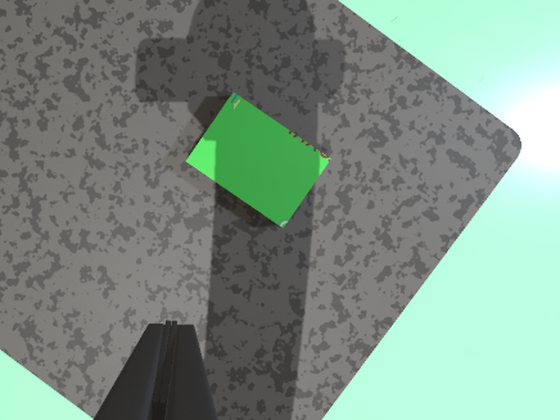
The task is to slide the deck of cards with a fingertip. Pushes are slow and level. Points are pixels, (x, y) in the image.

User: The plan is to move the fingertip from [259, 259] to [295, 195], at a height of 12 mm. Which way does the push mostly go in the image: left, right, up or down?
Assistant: up

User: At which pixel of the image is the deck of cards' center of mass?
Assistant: [256, 160]

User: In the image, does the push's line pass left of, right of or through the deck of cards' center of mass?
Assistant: Right of it

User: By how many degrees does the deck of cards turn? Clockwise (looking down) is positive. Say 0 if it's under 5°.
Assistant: -27
